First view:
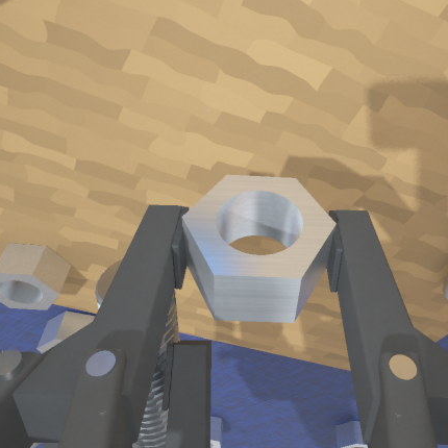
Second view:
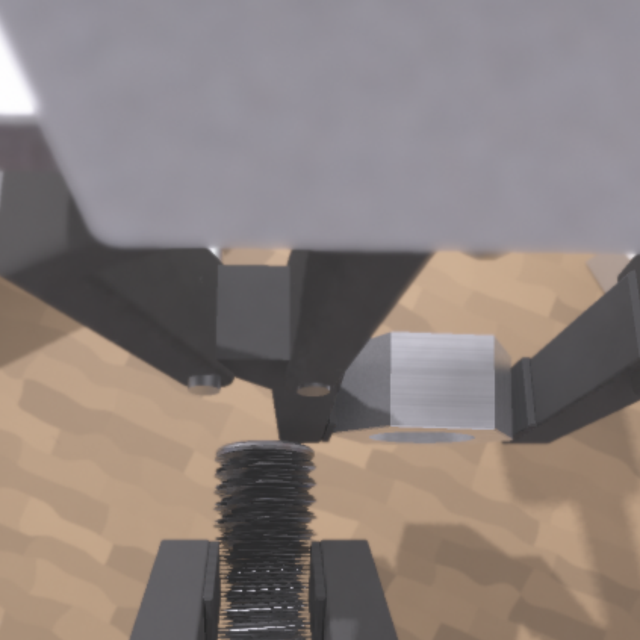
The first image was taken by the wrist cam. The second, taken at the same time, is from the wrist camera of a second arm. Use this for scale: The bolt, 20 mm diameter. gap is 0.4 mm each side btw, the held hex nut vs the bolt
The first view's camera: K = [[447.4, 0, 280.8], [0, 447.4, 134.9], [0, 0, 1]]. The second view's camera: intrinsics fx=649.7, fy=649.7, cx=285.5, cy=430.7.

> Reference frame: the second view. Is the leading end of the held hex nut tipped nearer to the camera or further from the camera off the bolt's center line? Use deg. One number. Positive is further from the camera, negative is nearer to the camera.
+7

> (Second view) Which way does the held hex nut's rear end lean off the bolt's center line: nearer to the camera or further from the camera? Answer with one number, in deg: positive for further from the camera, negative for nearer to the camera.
-7

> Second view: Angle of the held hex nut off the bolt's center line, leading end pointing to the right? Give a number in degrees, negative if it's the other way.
-2

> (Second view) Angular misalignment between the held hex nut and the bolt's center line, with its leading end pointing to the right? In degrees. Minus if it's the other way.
-2

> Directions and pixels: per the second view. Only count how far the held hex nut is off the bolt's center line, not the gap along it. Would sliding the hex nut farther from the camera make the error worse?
Yes

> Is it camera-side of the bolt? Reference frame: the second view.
No.
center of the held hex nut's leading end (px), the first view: (256, 265)
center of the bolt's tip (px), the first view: (135, 280)
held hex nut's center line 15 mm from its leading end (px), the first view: (259, 226)
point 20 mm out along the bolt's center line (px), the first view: (126, 218)
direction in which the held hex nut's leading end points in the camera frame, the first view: [-0.08, 0.81, 0.58]
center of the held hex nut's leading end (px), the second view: (421, 437)
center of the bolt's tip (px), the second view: (265, 450)
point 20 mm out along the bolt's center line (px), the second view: (266, 353)
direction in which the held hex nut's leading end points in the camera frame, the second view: [-0.03, 0.99, -0.12]
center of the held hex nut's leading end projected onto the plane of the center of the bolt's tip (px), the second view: (421, 454)
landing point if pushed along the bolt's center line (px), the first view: (256, 275)
